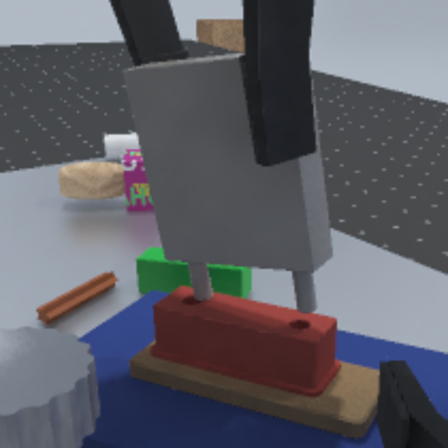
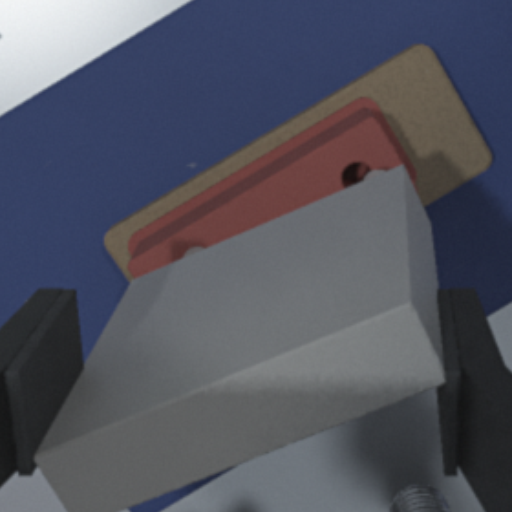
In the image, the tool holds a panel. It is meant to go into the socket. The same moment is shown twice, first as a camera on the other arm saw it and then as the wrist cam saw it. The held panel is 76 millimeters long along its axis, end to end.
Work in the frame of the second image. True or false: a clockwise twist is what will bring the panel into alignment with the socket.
False
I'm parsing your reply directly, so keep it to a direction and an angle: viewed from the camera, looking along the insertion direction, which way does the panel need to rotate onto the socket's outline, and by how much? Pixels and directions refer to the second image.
counterclockwise 5.9°
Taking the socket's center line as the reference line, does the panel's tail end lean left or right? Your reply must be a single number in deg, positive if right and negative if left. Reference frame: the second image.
-6.1
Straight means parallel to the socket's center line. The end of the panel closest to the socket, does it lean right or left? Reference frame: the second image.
It leans right.
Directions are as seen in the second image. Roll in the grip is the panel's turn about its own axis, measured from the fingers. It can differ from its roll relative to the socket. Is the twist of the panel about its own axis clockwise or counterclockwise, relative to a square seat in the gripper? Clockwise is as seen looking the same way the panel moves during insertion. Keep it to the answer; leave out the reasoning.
counterclockwise
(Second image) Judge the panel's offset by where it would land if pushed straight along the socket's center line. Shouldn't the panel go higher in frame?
No
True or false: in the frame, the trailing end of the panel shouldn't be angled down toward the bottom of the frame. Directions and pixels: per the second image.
True
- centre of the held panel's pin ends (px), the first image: [253, 303]
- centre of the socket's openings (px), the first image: [243, 311]
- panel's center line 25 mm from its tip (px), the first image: [240, 230]
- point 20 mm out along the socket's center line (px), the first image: [242, 254]
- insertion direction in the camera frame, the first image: [-0.01, 0.90, 0.43]
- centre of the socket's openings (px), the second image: [273, 229]
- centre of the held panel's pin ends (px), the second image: [287, 222]
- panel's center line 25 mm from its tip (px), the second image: [275, 270]
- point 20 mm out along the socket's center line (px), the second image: [274, 254]
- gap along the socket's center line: 3.4 mm
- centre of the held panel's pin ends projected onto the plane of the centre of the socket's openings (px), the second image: [287, 218]
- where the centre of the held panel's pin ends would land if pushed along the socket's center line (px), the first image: [253, 313]
